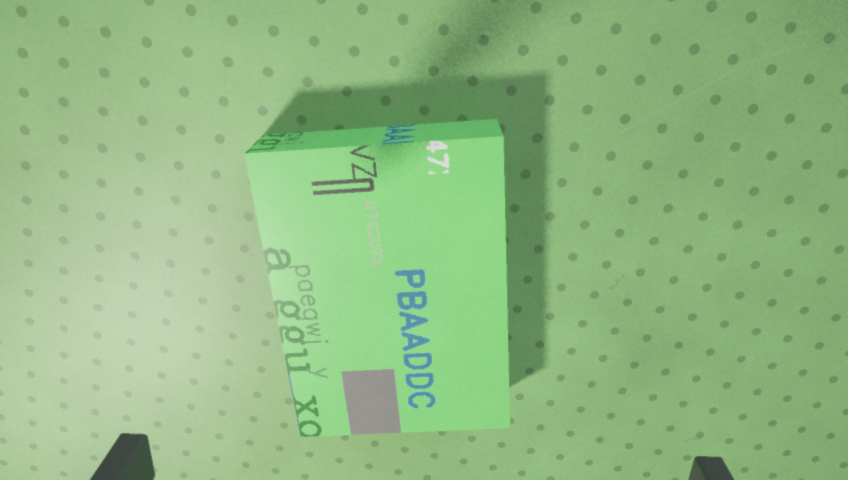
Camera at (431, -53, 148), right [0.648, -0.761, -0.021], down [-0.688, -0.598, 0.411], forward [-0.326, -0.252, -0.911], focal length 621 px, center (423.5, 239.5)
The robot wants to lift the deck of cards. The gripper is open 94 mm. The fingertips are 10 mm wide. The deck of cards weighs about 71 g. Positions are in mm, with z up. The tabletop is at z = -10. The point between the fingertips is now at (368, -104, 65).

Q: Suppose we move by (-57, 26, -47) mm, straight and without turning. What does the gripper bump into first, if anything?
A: Nothing
